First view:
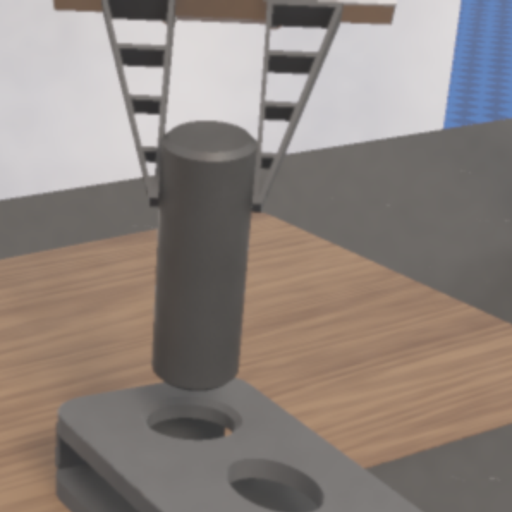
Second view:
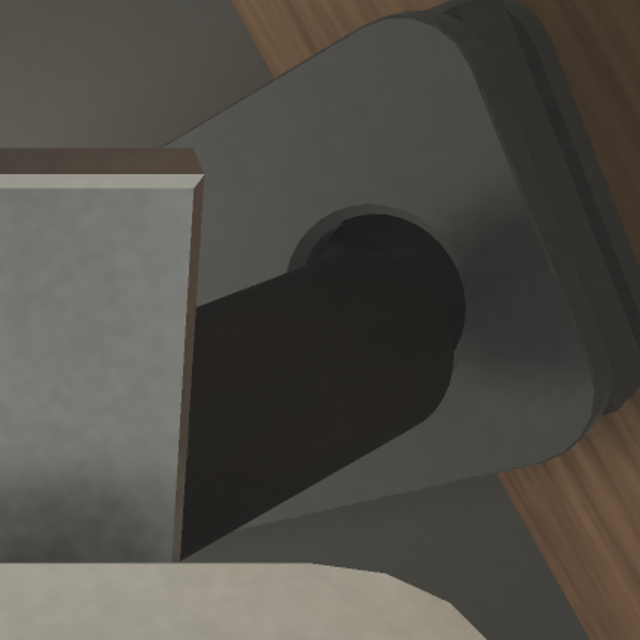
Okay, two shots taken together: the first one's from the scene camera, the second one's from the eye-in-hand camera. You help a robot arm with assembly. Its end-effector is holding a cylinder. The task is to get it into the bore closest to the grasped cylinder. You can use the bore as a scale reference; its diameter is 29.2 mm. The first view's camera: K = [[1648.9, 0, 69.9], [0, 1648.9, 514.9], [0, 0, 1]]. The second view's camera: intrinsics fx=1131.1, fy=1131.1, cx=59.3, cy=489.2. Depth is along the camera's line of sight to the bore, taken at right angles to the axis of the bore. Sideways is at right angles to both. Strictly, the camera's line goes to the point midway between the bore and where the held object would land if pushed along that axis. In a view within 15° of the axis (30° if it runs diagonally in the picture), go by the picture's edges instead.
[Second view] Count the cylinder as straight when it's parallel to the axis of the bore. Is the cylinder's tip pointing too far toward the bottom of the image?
Yes
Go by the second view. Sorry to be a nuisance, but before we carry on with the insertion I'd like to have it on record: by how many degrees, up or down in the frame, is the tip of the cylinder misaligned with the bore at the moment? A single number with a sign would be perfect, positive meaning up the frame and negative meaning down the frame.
-5°
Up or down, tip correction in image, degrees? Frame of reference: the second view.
Up 5°
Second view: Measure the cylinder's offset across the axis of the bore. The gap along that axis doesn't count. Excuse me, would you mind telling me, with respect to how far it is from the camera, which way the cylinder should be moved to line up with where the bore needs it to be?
Farther from the camera
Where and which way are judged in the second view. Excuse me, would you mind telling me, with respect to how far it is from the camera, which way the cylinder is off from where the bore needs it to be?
Too near the camera
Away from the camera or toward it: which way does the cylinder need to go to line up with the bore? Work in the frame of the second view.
away
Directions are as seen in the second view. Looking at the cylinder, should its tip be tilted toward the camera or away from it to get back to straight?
away
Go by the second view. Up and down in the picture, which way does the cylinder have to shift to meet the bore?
Up
